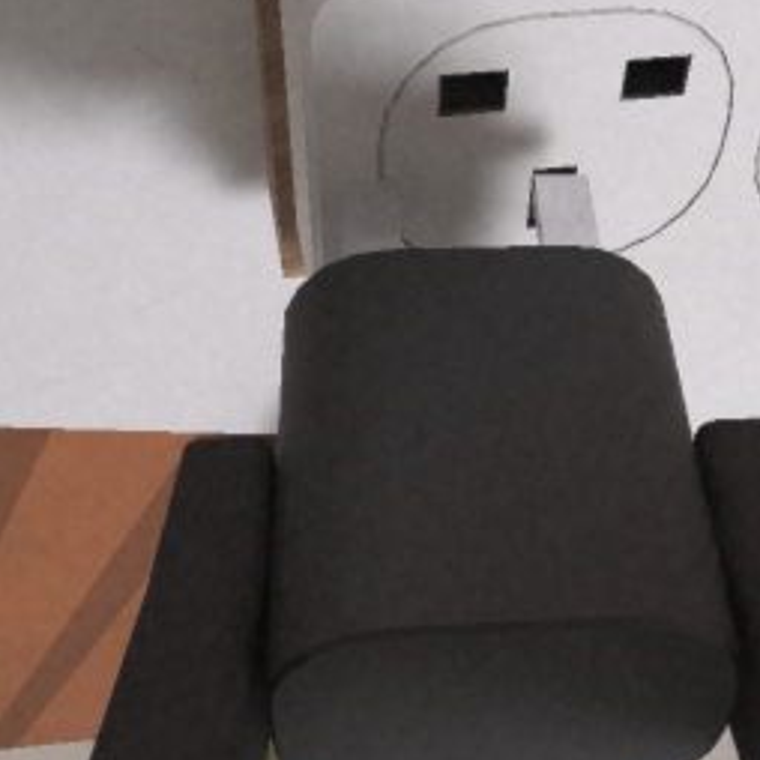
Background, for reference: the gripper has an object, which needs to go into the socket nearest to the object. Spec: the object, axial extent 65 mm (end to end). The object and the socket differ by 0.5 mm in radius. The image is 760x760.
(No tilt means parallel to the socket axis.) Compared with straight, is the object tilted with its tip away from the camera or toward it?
It's tilted with its tip away from the camera.
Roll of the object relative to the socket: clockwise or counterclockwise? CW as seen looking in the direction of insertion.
counterclockwise
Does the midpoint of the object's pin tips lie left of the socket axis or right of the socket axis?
left
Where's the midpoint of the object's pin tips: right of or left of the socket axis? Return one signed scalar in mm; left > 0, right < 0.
+14.5
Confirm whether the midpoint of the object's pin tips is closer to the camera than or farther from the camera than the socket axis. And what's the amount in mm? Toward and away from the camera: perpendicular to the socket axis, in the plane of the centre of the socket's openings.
farther, 5.6 mm
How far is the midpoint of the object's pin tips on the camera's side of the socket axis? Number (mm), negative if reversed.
-5.6
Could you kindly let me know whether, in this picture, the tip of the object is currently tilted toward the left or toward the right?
The tip is tilted toward the right.
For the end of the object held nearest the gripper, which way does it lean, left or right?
left
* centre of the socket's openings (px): (557, 150)
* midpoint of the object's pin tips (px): (466, 249)
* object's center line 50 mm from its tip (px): (494, 584)
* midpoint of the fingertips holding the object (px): (485, 484)
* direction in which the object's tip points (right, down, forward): [-0.08, -0.76, 0.64]
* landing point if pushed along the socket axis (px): (458, 221)
